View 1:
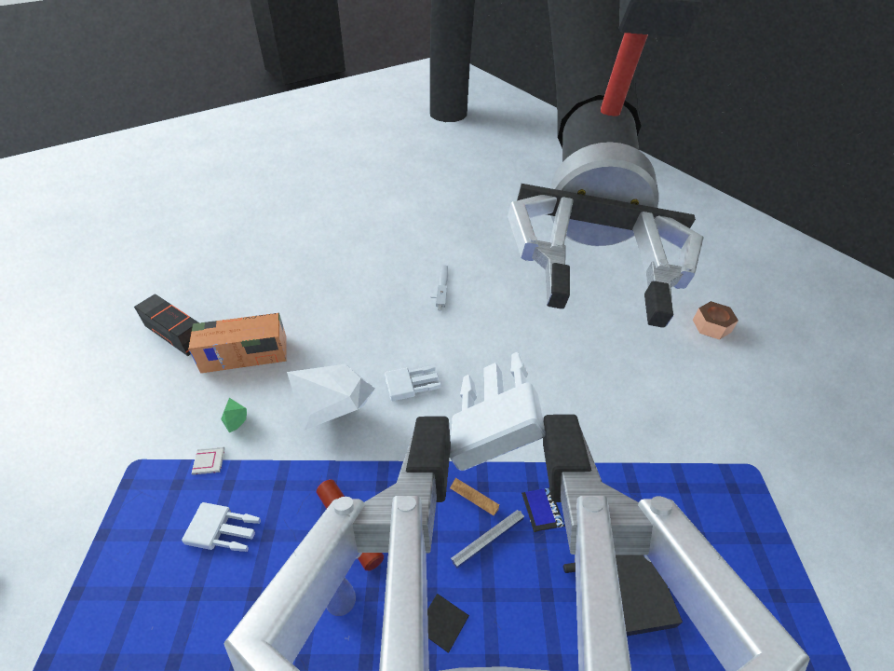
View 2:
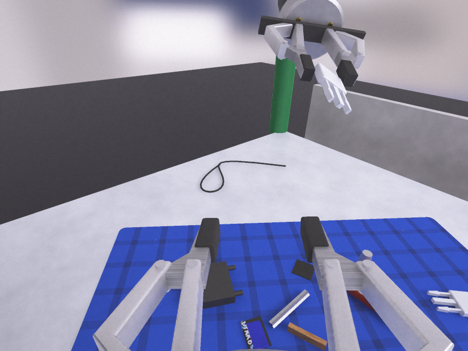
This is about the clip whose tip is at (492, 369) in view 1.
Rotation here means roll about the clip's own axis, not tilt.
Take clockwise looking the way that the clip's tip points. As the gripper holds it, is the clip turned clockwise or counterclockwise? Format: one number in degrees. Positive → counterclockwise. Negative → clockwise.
+26.3

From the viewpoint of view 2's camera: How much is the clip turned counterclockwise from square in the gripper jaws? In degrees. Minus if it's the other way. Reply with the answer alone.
-26.3

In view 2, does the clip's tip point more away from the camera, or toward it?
toward

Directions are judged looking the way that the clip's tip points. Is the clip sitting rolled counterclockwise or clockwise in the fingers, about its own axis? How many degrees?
26.3° counterclockwise

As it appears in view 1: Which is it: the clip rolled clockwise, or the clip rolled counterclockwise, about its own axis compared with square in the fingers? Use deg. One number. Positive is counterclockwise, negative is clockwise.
+26.3

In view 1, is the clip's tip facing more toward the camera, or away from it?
away
